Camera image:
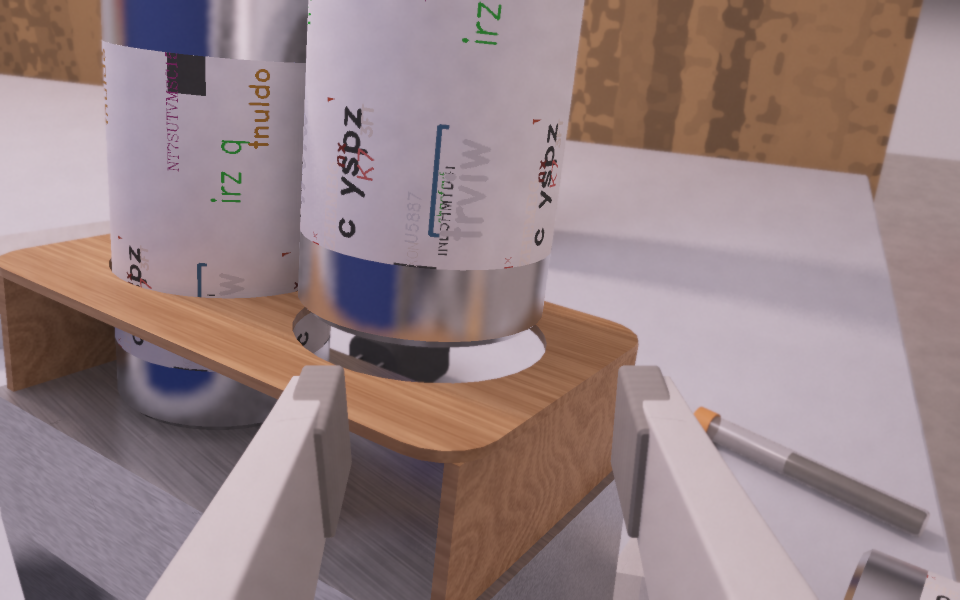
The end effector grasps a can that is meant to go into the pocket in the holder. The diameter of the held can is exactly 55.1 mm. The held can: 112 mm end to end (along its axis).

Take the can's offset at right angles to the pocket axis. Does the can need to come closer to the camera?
Yes.
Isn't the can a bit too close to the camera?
No
